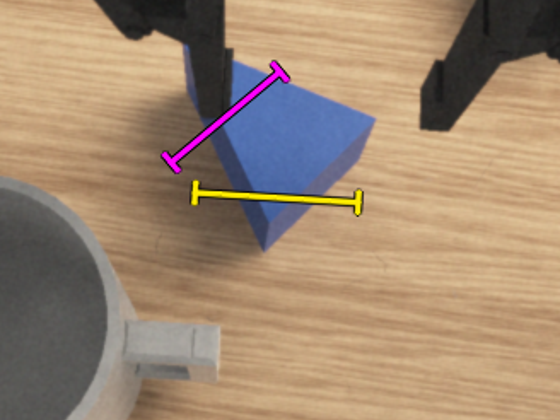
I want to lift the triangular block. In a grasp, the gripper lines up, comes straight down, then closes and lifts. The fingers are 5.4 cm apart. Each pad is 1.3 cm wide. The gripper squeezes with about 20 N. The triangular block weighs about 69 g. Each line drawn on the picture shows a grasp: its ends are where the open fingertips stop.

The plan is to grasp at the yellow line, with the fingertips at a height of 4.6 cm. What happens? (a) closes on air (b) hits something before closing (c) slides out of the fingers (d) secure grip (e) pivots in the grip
a
